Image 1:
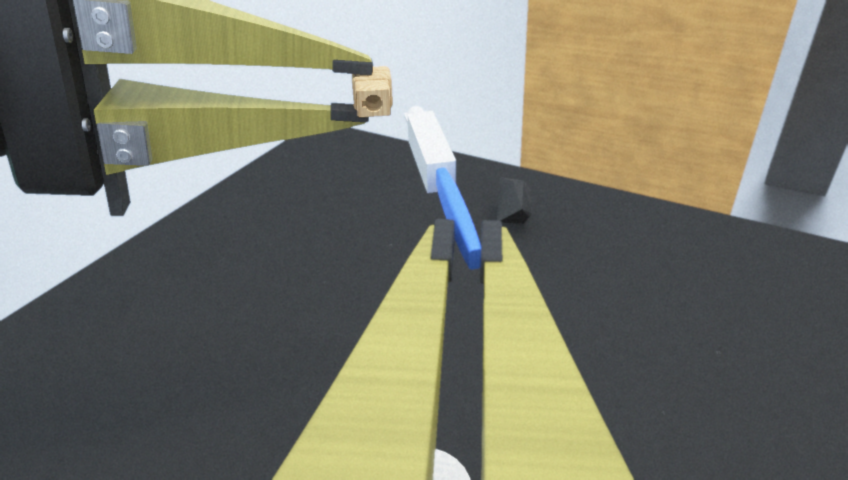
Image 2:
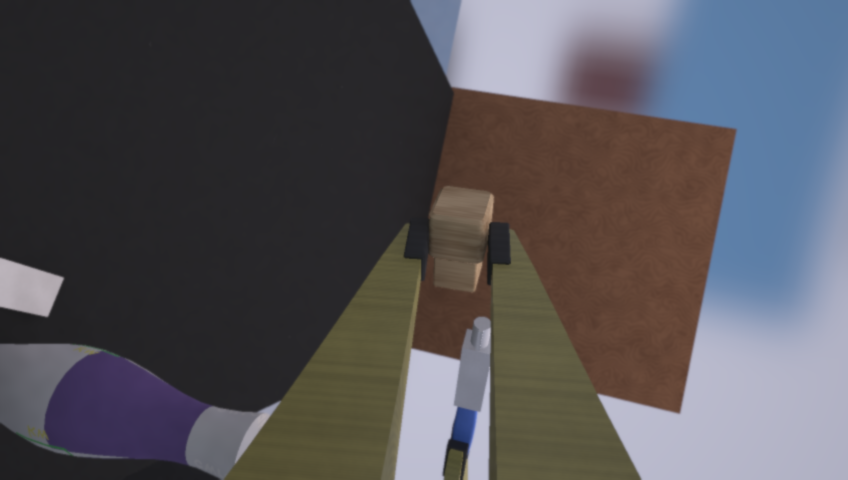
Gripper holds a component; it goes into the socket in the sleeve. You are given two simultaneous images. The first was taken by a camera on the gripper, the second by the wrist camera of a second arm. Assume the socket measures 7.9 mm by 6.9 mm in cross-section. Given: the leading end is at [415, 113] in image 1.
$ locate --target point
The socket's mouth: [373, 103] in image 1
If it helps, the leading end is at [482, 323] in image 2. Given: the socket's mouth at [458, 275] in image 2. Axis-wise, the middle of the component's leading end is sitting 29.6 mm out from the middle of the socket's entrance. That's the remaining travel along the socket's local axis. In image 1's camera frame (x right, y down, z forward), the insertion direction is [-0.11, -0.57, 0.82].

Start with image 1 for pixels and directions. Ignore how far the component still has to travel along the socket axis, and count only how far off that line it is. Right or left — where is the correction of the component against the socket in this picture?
Left
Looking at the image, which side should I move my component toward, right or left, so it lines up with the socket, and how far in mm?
Left, 14.9 mm
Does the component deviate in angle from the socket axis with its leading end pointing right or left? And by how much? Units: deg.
4.5° left
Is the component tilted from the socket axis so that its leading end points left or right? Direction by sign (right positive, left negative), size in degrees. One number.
-4.5
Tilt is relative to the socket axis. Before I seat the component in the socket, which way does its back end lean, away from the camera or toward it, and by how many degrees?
Away from the camera, by 4.0 degrees.
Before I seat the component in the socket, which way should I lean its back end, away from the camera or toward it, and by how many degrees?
Toward the camera, by 4.0 degrees.
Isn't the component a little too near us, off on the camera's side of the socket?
Yes
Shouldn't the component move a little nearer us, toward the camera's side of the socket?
No
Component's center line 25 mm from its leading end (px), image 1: [429, 148]
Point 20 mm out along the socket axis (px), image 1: [375, 123]
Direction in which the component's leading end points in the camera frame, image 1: [-0.19, -0.61, 0.77]
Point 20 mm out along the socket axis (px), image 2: [454, 327]
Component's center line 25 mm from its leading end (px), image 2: [474, 370]
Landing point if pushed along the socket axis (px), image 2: [489, 250]
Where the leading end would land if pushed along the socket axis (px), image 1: [408, 84]
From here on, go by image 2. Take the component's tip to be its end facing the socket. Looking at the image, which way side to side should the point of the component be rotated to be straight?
Left
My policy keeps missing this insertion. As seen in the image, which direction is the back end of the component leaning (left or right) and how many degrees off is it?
Left, 2.9 degrees
